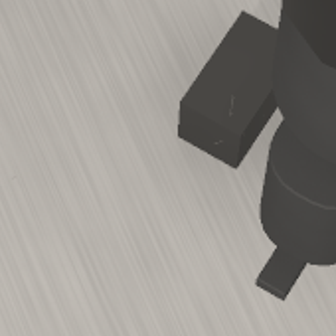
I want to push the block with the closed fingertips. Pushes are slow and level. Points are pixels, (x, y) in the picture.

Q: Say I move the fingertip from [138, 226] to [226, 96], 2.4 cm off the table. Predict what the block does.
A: It slides along with almost no turn.
